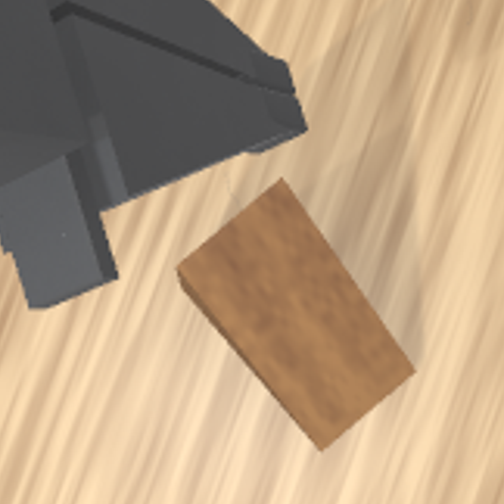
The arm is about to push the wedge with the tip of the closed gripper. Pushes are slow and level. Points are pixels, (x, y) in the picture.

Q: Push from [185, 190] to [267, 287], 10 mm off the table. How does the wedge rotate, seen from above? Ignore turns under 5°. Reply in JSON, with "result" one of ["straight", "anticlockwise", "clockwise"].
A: {"result": "straight"}
